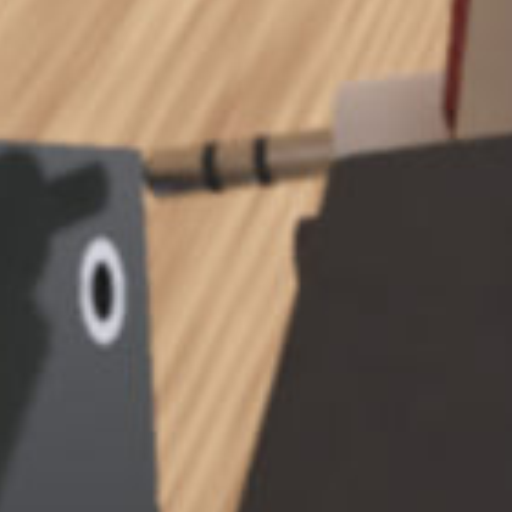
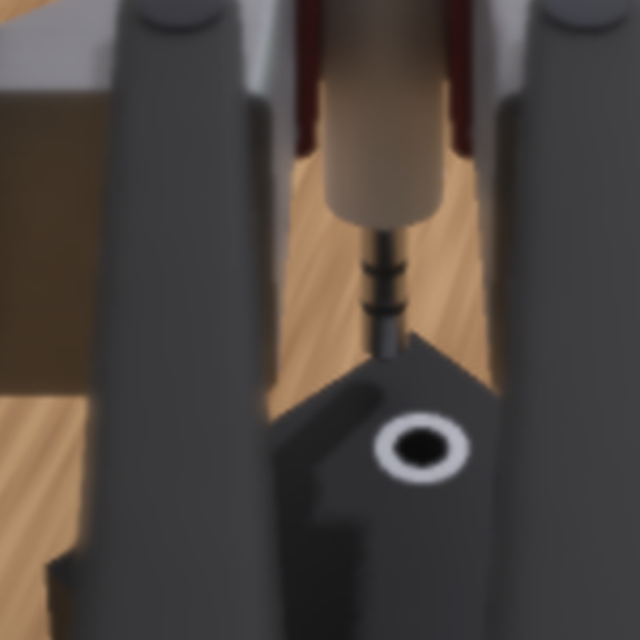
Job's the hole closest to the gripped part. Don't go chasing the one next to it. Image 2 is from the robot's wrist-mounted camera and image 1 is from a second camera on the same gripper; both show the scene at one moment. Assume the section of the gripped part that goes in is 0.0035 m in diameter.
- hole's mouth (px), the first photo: [102, 291]
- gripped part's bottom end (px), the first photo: [150, 176]
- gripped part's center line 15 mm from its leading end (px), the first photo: [366, 147]
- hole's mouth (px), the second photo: [421, 447]
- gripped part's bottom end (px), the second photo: [383, 350]
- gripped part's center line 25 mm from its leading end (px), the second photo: [383, 64]
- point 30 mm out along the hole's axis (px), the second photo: [425, 113]
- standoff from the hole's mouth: 2.5 mm
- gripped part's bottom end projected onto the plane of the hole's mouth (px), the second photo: [383, 375]
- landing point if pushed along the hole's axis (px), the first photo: [115, 178]
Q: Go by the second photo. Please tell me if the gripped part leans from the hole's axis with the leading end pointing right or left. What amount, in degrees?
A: 0 degrees
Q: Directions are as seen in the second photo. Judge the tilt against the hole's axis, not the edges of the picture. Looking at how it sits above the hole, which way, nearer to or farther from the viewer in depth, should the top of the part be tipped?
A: Toward the viewer
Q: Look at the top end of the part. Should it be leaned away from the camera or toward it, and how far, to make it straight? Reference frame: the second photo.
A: Toward the camera, 4 degrees
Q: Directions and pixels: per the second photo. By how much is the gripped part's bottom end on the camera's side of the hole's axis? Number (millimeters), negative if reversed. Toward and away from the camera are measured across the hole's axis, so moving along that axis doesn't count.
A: -7.5
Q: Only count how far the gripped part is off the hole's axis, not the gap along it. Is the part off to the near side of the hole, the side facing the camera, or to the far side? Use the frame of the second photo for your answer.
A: far
